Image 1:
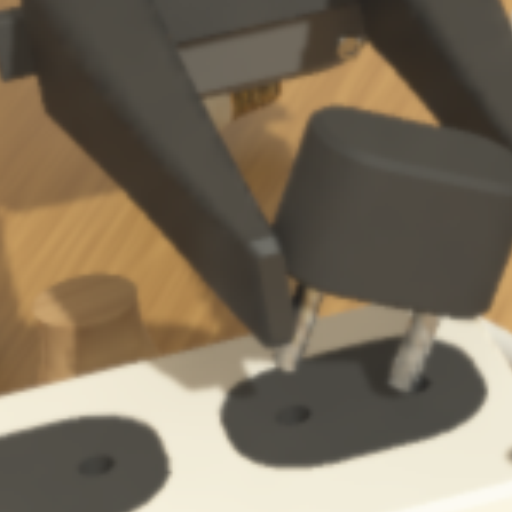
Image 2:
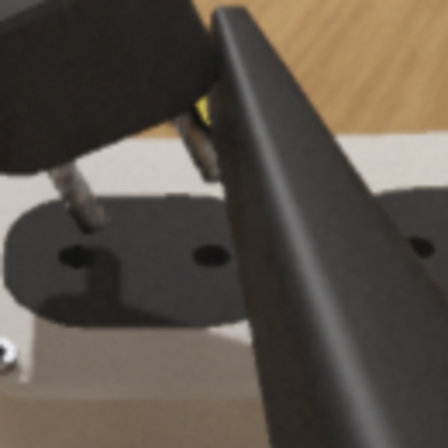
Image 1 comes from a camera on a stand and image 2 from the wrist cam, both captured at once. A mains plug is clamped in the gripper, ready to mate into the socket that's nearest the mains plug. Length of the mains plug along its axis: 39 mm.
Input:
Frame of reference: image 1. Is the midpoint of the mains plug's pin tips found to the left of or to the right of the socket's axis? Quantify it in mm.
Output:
left, 0.9 mm
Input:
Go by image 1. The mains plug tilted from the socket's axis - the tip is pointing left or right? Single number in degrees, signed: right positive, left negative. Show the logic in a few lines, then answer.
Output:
Tip at x=342, y=376
30 mm back along its center line: x=407, y=198
If it were straight, that would be at x=314, y=199
The difference has a component of 91.8 px right
At about 6.92 px/mm, that's 91.8 / 6.92 = 13.3 mm
Its upper end leans asin(13.3 / 30) = 26° that way, so its tip points left
Final answer: -26
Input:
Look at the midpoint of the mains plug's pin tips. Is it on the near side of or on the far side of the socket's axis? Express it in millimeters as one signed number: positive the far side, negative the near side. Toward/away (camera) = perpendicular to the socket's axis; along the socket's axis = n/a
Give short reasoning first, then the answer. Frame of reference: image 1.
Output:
Image 1: tip at x=342, y=376, socket at x=352, y=399
Image 2: tip at x=156, y=202, socket at x=144, y=256
Let g be the gap along the axis, d the offset away from image 1's camera, and s the offset to the right in image 1
s ≈ -0.9 mm
In image 1 it looks 3.7 mm out along the axis: 0.85 g + 0.52 d = 3.7
In image 2 it looks 7.9 mm out along the axis: 0.8 g - 0.6 d + 0.06 s = 7.9
Solving: g = 6.9 mm, d = -4.1 mm
Final answer: -4.1
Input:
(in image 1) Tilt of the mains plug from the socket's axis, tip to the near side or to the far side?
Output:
near side
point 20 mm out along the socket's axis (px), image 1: x=334, y=286
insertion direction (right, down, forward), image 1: [0.10, 0.85, 0.51]
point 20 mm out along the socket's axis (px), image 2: x=149, y=138
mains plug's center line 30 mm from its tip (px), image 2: x=62, y=33
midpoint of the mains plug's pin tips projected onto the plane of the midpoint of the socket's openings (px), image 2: x=154, y=240
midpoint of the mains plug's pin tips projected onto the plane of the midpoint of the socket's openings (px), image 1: x=349, y=414
